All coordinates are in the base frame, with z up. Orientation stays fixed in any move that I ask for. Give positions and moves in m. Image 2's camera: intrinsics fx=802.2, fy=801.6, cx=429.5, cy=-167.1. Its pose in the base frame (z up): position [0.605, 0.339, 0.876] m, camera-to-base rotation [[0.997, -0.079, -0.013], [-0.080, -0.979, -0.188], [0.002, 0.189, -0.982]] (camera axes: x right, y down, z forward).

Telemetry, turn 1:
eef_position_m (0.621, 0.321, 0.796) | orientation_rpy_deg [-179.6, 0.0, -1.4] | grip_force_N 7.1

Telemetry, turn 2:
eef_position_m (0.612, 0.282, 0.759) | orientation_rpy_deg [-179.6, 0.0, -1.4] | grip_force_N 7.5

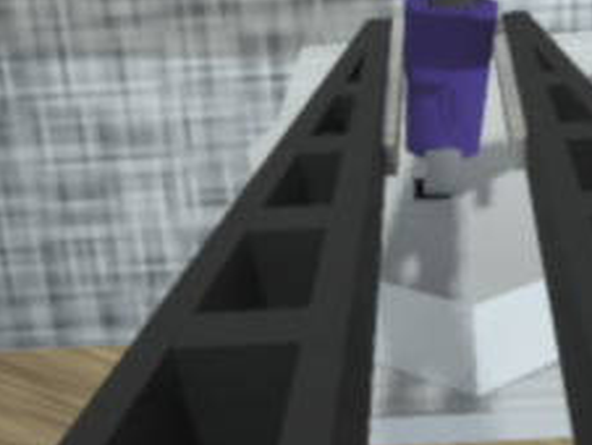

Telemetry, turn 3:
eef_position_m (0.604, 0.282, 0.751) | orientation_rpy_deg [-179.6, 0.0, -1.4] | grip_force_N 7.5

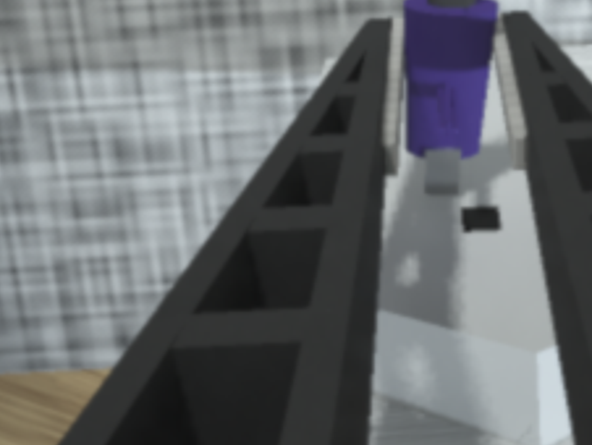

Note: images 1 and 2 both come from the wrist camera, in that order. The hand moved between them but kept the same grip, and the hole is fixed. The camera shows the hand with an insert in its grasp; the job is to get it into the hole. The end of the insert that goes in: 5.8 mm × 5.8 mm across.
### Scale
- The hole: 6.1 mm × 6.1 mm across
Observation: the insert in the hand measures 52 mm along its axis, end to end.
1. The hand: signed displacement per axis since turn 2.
(-0.008, 0.000, -0.008)
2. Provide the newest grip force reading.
7.5 N
